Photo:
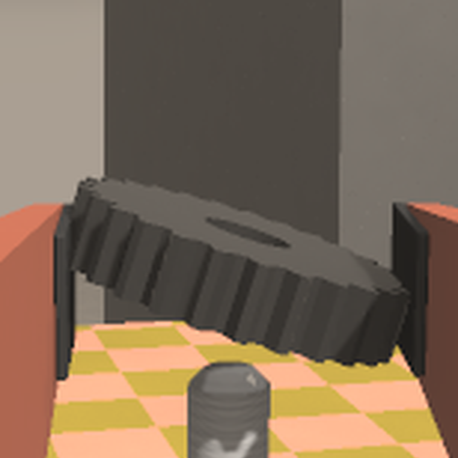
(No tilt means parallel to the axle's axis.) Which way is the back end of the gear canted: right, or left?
It's canted right.

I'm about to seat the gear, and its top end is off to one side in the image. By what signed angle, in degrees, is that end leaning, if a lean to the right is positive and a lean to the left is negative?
17.5°
